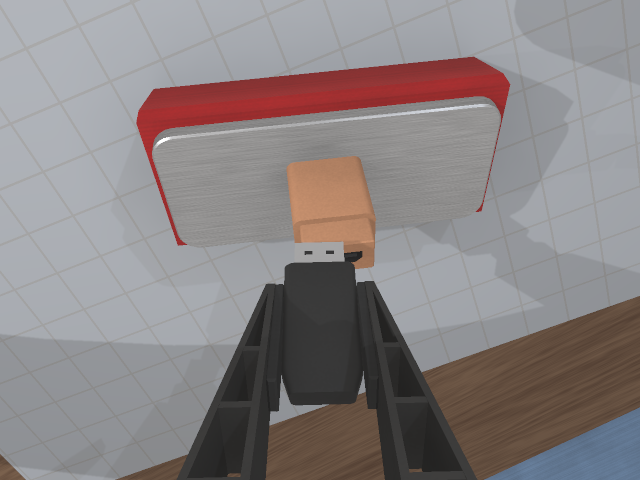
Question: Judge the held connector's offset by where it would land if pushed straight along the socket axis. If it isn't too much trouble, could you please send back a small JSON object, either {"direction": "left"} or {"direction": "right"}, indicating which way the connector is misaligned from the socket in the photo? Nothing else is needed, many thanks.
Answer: {"direction": "left"}

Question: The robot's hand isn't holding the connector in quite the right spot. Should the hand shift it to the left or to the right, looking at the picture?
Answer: It should shift it to the right.

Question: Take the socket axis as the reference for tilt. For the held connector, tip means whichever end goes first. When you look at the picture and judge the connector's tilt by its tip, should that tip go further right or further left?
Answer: The tip should go further left.

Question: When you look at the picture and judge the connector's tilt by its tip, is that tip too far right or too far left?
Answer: The tip is too far right.

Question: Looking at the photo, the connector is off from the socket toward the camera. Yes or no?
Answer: Yes
